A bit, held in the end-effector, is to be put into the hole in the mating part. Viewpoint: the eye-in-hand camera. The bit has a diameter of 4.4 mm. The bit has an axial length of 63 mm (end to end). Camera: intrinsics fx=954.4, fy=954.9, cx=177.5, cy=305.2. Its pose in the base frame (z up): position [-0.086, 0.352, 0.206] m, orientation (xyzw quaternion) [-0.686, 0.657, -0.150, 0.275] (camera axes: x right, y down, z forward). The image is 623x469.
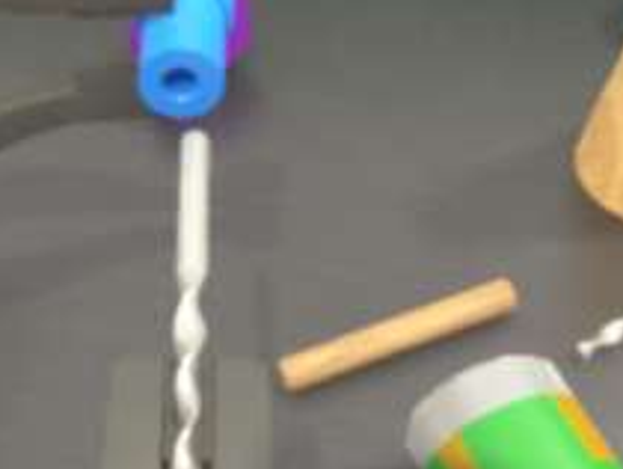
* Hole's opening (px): [180, 84]
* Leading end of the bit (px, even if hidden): [195, 139]
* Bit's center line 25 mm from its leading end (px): [192, 257]
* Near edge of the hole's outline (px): [181, 69]
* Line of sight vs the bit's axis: 42 degrees
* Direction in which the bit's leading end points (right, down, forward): [0.03, -0.79, 0.62]

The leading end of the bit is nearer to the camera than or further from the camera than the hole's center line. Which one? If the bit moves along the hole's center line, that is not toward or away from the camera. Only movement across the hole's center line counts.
Further

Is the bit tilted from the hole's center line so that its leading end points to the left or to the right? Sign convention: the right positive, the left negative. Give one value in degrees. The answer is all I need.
0

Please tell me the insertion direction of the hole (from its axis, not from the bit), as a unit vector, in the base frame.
[1.00, 0.07, -0.05]

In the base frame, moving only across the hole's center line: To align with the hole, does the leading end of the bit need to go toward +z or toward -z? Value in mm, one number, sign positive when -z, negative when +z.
-6.3

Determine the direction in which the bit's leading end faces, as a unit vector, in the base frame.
[1.00, 0.07, -0.05]

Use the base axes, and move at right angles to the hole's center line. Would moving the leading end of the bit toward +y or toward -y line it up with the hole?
+y
